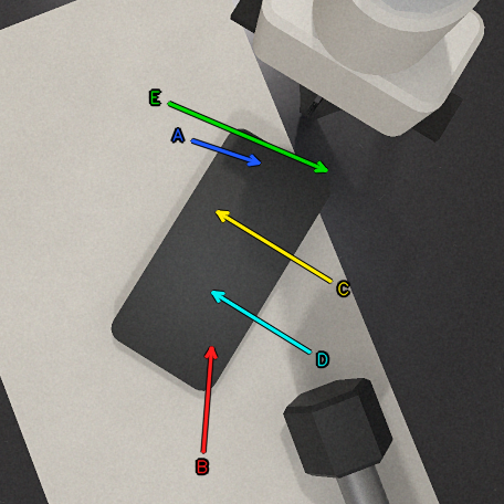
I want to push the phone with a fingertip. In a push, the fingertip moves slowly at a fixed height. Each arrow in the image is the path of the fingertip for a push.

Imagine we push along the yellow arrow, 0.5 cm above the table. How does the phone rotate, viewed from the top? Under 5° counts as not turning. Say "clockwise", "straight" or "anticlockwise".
anticlockwise
